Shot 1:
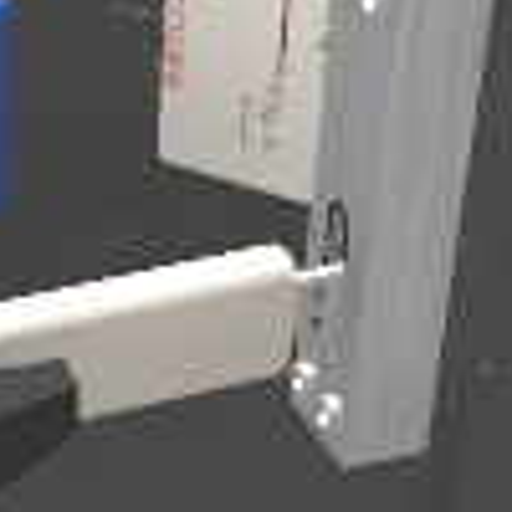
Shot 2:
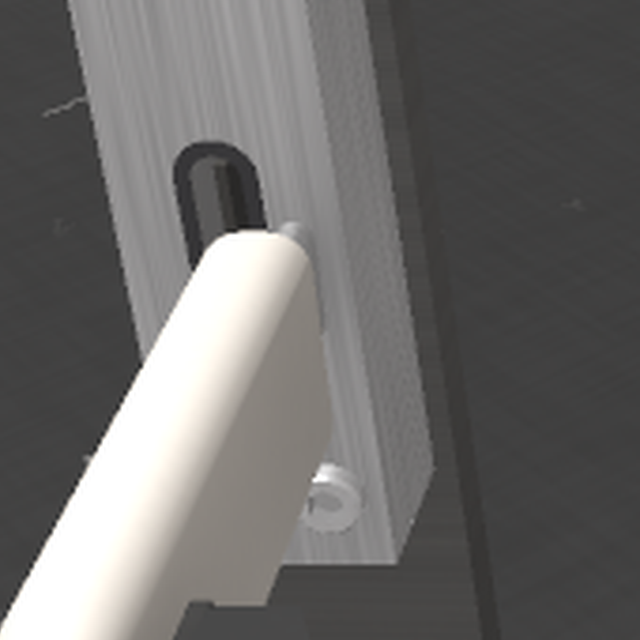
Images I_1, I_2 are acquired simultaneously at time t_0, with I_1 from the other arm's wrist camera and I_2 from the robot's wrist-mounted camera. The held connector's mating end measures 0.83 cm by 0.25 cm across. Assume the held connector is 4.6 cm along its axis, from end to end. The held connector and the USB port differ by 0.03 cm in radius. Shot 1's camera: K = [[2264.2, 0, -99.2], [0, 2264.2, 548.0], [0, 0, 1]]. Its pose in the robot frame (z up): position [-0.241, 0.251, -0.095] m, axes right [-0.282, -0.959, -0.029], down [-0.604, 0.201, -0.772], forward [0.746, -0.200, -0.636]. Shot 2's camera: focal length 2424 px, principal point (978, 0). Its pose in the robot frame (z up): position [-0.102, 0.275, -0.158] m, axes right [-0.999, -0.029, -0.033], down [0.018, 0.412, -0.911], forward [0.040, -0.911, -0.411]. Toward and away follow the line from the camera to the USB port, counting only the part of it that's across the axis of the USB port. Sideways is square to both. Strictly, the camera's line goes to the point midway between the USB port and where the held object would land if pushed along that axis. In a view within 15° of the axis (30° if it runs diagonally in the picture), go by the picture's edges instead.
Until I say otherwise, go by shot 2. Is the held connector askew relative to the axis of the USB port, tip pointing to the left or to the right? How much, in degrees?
Left, 2.1°
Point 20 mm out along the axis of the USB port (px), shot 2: (105, 408)
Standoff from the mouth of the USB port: 1.4 mm
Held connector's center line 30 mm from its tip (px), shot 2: (154, 594)

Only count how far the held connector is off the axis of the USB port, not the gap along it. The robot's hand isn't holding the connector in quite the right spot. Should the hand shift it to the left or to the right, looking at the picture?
It should shift it to the left.

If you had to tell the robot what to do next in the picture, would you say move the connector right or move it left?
I'd say move it left.
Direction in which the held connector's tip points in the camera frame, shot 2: [-0.02, -0.41, 0.91]
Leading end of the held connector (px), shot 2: (300, 279)

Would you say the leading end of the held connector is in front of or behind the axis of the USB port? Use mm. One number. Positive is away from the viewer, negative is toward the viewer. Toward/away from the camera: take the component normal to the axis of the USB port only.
+0.2

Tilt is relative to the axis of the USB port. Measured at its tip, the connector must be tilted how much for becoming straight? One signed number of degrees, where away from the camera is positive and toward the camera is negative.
-1.5°
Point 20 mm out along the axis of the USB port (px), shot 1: (165, 278)
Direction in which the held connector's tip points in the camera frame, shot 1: [0.95, -0.23, 0.23]
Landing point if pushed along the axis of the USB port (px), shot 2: (307, 267)
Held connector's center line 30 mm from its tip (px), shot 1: (83, 352)
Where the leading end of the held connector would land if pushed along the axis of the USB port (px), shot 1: (351, 293)
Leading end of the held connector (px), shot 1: (339, 296)
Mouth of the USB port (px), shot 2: (223, 221)
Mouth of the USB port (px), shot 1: (336, 246)

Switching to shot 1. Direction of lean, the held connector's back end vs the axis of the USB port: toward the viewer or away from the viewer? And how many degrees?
Toward, 2.1°

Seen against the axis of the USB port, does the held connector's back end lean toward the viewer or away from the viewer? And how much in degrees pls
Toward, 2.1°

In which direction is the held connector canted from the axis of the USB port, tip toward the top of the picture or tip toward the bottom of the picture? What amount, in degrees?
Up, 1.4°
